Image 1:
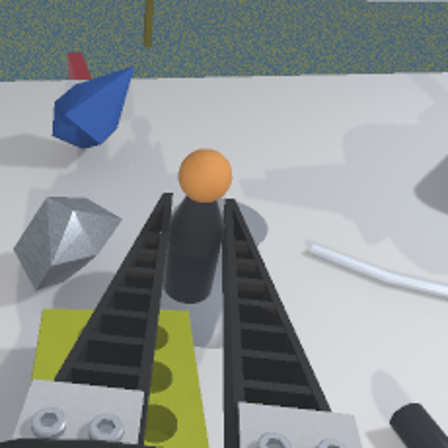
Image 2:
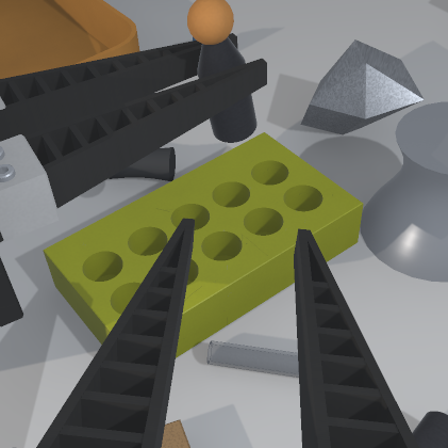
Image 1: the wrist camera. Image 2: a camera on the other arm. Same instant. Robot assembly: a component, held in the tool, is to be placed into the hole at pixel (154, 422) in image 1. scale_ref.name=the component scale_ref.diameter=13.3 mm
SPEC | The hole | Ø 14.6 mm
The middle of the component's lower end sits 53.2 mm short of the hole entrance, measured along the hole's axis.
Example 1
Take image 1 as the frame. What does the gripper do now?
Swing the component's rear end 10.0° away from the camera, pivoting on its lower end. Shift the component 5.3 mm left and 4.2 mm towards the camera. Then slide it straight in.
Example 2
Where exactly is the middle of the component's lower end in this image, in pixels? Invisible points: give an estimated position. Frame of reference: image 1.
[187, 285]
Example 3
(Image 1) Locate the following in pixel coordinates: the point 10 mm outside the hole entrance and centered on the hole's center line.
[156, 402]
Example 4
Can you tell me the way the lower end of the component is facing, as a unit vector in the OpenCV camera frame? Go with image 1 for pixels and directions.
[-0.06, 0.71, 0.70]
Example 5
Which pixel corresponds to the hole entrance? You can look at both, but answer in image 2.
[221, 245]
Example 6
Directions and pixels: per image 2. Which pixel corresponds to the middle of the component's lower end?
[234, 127]
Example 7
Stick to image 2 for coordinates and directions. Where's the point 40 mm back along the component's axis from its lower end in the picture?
[208, 11]
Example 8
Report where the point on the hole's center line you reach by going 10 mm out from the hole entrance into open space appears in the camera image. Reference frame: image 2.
[220, 225]
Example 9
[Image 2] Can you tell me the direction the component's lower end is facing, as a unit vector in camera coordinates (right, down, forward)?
[0.23, 0.56, 0.80]
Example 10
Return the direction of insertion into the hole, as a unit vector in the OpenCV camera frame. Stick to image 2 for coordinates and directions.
[0.08, 0.66, 0.75]
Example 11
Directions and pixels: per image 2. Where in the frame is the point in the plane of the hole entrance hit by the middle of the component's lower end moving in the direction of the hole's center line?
[239, 250]
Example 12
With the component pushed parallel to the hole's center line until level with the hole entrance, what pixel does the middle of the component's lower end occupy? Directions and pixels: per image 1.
[172, 414]
